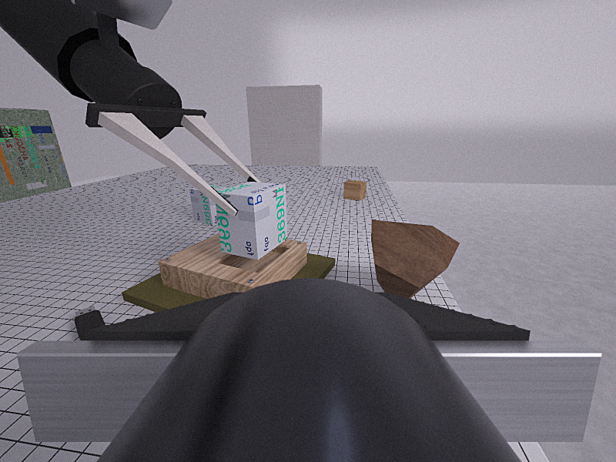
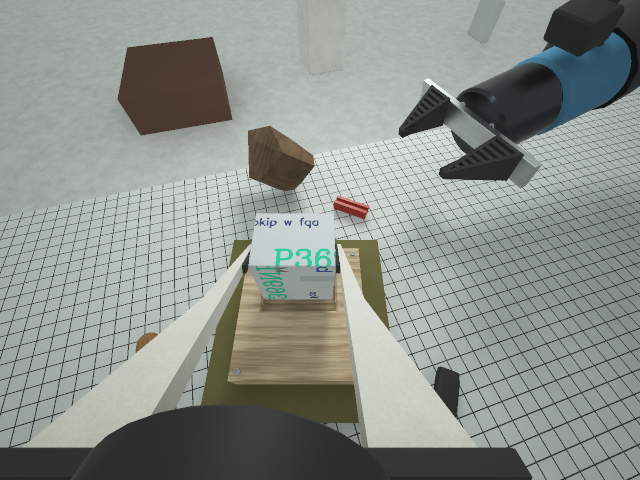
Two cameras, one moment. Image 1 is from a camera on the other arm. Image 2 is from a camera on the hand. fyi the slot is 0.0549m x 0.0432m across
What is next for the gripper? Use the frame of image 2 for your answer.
Move the held block 2.4 mm nearer to the camera. Then guide it straight in.
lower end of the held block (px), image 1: [256, 245]
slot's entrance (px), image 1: [254, 253]
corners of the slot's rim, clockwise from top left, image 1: [216, 261], [253, 239], [289, 246], [257, 271]
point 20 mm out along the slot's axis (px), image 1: [253, 233]
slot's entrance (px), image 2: [299, 283]
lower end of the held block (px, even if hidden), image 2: [299, 275]
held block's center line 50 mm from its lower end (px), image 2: [293, 240]
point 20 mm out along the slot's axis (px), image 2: [298, 272]
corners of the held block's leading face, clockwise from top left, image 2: [269, 254], [330, 254], [331, 298], [264, 298]
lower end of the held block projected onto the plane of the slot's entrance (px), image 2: [300, 280]
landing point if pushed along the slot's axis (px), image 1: [257, 254]
